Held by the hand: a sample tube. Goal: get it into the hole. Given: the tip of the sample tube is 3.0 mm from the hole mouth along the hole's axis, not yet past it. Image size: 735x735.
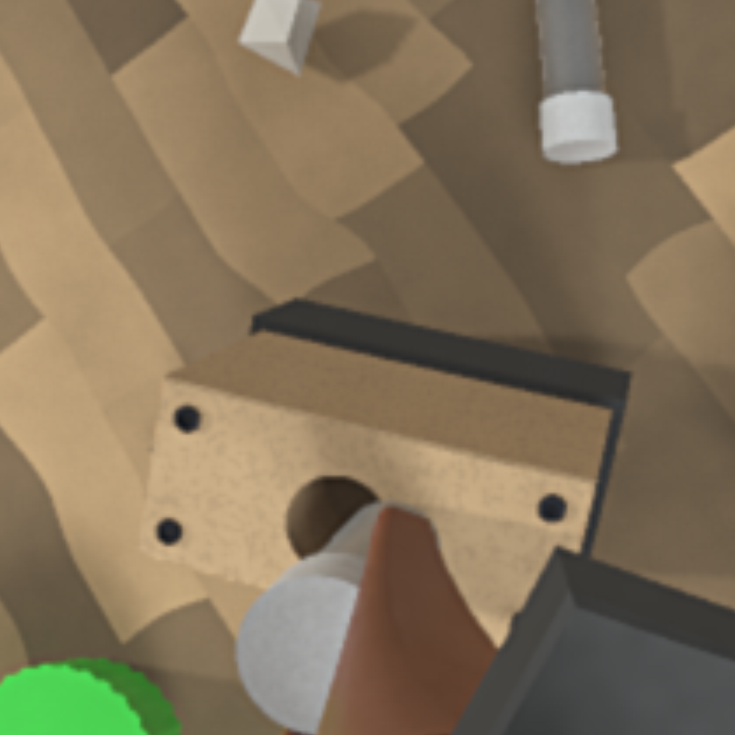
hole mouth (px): (337, 527)
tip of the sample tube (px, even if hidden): (391, 549)
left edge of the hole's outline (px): (285, 523)
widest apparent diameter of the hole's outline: 108 px
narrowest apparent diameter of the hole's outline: 100 px
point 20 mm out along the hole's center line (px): (302, 566)
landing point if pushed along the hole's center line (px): (395, 543)
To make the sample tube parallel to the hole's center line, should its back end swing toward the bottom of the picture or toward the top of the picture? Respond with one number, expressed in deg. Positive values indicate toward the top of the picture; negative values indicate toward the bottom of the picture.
-6
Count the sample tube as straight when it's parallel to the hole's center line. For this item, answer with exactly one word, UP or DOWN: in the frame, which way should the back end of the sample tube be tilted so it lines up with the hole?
DOWN
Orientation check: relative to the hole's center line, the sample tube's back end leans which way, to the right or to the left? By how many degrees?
right, 4 degrees
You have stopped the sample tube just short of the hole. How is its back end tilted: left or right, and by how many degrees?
Right, 4°
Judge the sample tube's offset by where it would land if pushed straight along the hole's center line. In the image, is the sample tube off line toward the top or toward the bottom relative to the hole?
Toward the bottom
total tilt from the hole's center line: 7 degrees
